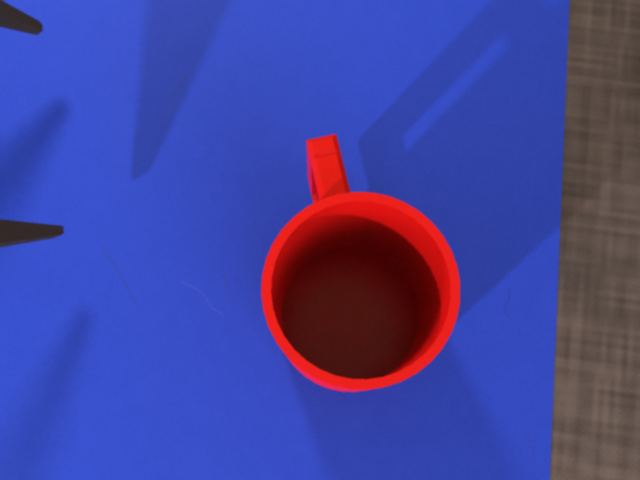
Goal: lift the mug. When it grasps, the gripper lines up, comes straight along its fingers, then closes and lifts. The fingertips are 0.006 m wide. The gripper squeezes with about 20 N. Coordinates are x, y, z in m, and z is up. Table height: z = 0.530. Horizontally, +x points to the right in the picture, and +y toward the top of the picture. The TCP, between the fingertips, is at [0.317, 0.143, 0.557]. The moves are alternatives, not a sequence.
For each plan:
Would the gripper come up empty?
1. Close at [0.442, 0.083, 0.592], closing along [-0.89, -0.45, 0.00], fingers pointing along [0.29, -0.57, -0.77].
No
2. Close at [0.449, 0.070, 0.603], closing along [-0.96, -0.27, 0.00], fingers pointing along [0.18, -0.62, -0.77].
No
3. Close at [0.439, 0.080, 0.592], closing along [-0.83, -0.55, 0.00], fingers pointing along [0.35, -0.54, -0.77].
No
